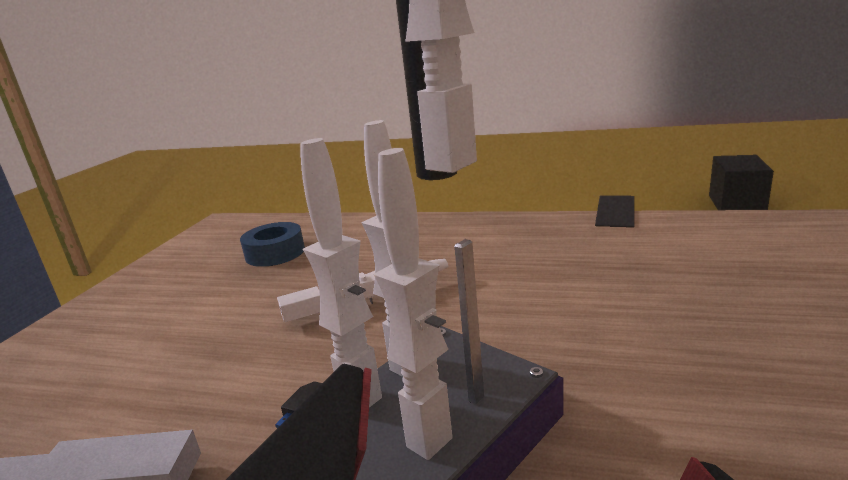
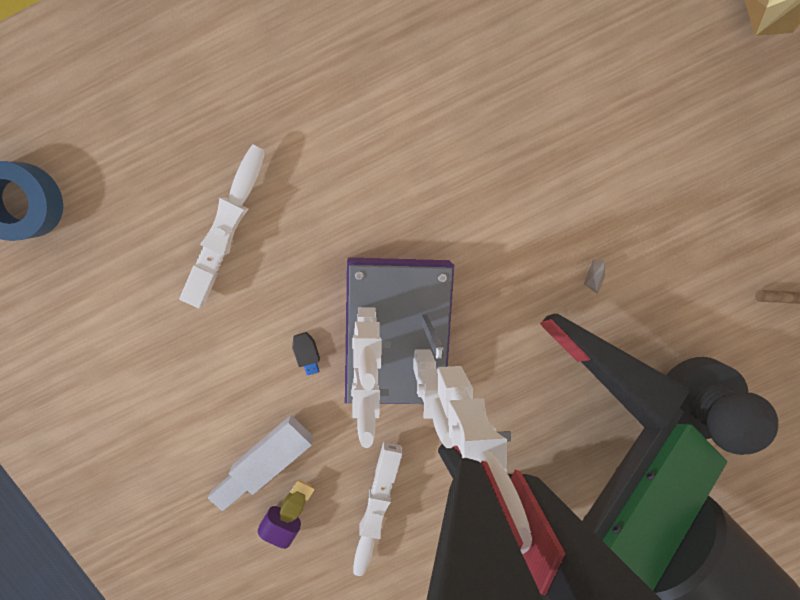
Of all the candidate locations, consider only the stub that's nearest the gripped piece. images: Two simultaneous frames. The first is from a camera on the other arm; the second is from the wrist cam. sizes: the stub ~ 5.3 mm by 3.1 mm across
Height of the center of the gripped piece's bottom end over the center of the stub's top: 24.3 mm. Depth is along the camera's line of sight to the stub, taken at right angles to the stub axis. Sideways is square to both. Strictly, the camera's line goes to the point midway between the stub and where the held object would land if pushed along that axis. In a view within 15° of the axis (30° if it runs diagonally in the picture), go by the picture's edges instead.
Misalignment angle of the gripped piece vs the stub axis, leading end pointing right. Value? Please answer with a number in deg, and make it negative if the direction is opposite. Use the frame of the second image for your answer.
0
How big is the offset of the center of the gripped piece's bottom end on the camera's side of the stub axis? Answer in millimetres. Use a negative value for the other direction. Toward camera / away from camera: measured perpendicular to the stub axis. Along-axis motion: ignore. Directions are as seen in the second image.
-3
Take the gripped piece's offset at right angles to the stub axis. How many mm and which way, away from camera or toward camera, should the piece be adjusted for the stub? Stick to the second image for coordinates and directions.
3 mm toward the camera.
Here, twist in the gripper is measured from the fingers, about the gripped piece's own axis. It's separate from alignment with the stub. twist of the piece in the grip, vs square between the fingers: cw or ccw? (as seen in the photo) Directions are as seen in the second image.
ccw
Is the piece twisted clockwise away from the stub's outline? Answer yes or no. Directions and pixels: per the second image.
No
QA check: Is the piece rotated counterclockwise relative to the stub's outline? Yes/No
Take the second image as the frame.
Yes
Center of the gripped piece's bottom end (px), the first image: (451, 165)
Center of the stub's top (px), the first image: (463, 241)
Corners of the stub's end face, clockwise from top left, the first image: (455, 243), (464, 238), (470, 239), (461, 245)
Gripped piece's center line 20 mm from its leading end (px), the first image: (445, 91)
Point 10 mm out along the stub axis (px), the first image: (460, 210)
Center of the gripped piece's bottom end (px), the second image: (449, 380)
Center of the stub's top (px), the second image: (440, 353)
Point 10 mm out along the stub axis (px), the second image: (443, 361)
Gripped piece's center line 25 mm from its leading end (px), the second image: (461, 407)
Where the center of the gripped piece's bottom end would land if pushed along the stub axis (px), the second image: (440, 359)
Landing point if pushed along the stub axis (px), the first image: (458, 245)
